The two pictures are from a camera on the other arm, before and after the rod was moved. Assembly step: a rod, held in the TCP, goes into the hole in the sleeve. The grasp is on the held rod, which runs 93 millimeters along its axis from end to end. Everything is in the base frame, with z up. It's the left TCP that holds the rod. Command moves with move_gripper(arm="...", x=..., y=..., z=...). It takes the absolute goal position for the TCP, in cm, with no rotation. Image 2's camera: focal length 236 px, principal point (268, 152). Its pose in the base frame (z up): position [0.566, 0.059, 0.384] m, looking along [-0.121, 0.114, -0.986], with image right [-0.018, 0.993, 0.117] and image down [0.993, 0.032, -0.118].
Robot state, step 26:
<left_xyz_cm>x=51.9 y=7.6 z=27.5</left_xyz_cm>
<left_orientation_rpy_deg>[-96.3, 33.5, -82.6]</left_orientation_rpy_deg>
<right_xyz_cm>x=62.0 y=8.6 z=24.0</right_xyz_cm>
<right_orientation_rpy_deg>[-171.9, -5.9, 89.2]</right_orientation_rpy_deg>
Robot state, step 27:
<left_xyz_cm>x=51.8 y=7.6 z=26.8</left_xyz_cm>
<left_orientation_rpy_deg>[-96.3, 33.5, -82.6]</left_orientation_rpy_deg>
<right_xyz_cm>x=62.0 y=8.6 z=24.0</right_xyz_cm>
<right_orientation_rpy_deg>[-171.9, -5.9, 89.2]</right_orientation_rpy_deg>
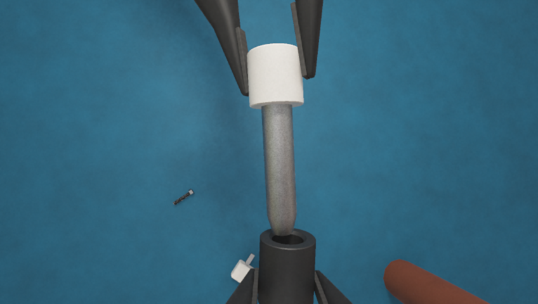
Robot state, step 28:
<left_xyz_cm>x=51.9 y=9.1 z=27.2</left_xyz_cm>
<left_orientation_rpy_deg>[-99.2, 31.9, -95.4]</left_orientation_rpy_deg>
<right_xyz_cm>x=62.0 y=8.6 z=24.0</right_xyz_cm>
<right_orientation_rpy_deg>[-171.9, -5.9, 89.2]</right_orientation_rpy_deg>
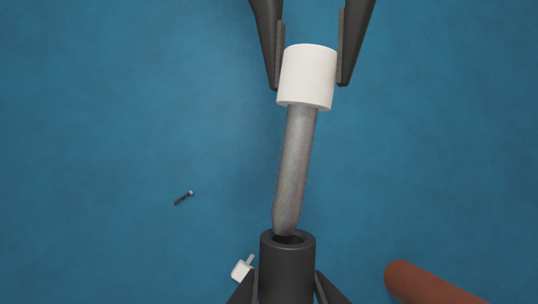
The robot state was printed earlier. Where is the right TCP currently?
x=62.0 y=8.6 z=24.0
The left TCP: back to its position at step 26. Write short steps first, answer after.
Now at x=51.9 y=9.1 z=27.2
Move by x=0.0 y=-1.5 z=0.3
x: 51.9 + 0.0 = 51.9
y: 9.1 - 1.5 = 7.6
z: 27.2 + 0.3 = 27.5
=> move_gripper(arm="left", x=51.9, y=7.6, z=27.5)
